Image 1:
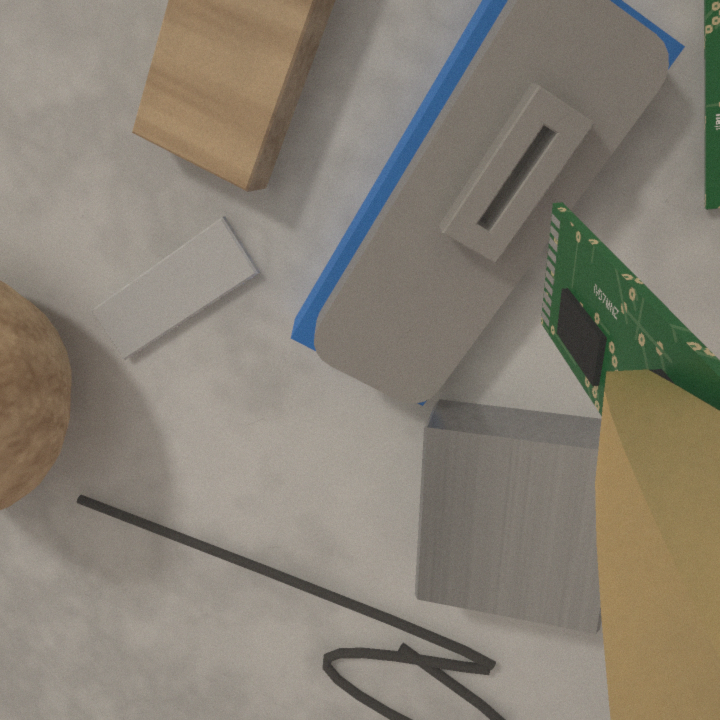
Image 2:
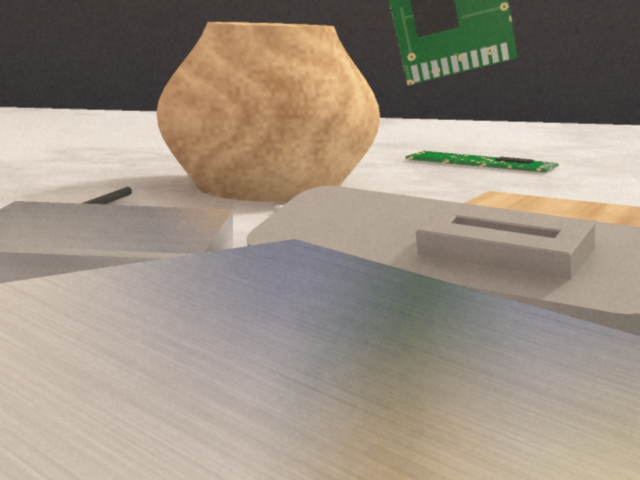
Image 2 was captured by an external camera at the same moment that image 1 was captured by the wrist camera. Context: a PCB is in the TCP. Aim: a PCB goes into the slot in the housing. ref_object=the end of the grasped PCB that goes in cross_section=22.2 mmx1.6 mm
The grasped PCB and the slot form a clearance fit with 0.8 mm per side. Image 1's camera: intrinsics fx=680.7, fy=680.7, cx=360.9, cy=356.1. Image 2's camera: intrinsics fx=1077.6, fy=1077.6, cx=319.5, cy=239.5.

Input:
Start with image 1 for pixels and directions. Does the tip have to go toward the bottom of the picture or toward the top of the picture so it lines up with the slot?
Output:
up
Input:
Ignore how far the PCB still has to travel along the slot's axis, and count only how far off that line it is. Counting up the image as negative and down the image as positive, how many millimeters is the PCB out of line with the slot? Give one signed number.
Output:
+6.2 mm
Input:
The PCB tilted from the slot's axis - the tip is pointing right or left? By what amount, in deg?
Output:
6° left
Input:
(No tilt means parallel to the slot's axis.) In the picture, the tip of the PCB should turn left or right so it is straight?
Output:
right
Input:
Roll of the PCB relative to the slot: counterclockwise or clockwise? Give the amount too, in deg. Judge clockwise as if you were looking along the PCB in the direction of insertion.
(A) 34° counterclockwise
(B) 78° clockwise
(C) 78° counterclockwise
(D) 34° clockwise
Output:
A
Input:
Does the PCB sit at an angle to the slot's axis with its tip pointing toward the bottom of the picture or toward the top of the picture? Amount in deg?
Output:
6° up
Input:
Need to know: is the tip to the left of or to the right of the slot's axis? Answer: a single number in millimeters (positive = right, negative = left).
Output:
-0.6
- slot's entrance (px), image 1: (516, 180)
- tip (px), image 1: (550, 265)
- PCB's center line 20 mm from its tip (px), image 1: (597, 325)
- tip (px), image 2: (461, 70)
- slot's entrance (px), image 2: (503, 226)
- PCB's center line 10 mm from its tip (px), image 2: (453, 24)
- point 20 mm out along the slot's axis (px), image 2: (497, 139)
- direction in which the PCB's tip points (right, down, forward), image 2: [0.24, 0.81, 0.54]
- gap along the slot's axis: 35.4 mm
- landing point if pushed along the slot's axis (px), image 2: (474, 227)
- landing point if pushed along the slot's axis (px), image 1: (510, 209)
